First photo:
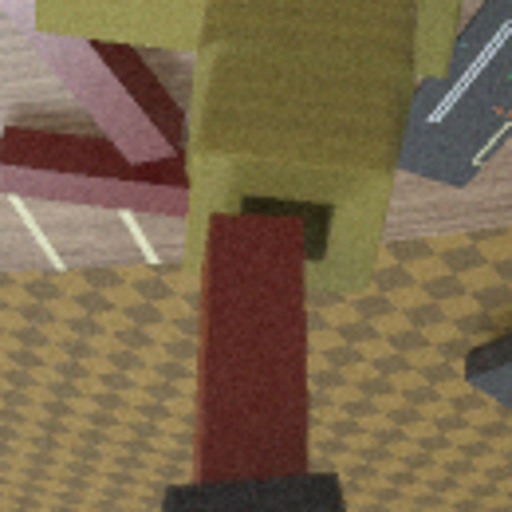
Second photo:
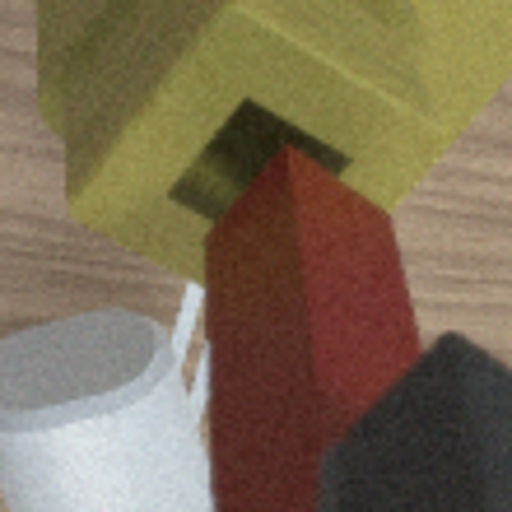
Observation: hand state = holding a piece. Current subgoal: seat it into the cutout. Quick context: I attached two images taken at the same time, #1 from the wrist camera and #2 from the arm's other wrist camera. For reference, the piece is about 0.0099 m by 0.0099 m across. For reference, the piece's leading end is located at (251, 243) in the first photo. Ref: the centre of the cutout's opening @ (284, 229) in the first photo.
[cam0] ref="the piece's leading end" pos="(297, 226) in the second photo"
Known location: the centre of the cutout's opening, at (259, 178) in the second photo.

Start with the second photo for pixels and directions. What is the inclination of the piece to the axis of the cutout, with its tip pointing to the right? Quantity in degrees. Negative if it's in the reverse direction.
4

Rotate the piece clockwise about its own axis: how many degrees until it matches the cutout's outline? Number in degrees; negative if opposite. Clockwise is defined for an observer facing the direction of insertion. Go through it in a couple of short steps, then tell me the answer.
Across its tip, its midline runs from (255, 271) to (339, 179)
Matched to the cutout, that would run from (257, 272) to (337, 178)
So it's rolled about 2° clockwise
=> -2

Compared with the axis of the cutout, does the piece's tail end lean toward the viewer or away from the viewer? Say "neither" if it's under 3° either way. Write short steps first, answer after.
If it were straight, the piece would be seen about 35° from end-on
It's seen about 30° from end-on
Its tail end leans 35 - 30 = 5° toward the viewer, so its tip points away from the viewer
=> Toward

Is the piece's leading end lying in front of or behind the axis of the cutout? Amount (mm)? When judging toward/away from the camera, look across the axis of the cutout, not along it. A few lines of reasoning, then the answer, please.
The second photo: tip at (297, 226), cutout at (259, 178)
The first photo: tip at (251, 243), cutout at (284, 229)
Let g be the gap along the axis, d the offset away from the second photo's camera, and s the offset to the right in the second photo
s ≈ 1.8 mm
In the second photo it looks 4.2 mm out along the axis: 0.55 g + 0.83 d - 0.01 s = 4.2
In the first photo it looks 2.0 mm out along the axis: 0.76 g - 0.43 d + 0.48 s = 2.0
Solving: g = 3.2 mm, d = 3.0 mm
=> 3.0 mm behind
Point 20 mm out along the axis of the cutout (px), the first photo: (263, 376)
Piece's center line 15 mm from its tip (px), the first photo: (250, 356)
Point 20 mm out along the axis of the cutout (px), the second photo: (301, 342)
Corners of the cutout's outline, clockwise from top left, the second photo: (245, 96), (354, 159), (272, 254), (164, 195)
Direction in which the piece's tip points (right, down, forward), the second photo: [-0.08, -0.29, 0.95]
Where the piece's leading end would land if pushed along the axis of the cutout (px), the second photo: (290, 203)
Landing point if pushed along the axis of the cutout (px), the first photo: (254, 222)
